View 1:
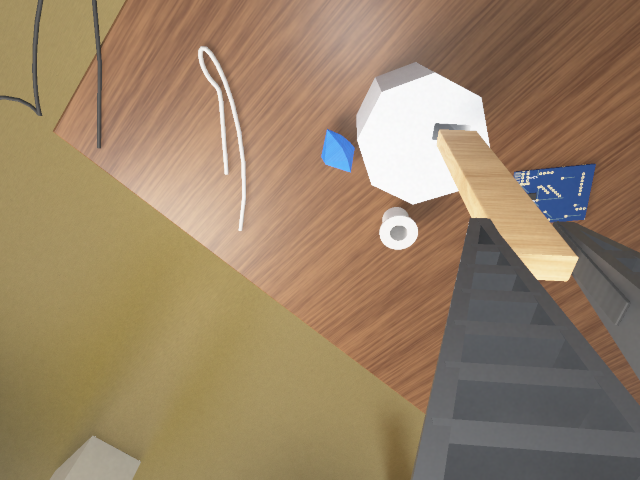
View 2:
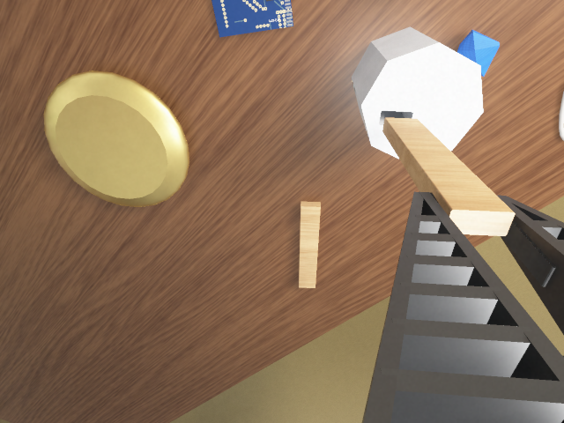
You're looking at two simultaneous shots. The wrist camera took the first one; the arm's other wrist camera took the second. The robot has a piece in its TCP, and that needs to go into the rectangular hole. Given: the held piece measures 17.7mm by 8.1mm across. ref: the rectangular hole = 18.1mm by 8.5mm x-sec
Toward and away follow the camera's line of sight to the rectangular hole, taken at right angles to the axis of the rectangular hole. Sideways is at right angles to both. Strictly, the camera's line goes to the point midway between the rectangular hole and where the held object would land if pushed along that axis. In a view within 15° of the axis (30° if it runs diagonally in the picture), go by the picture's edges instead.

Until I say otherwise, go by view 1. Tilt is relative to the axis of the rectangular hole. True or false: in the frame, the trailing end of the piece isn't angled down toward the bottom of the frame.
False
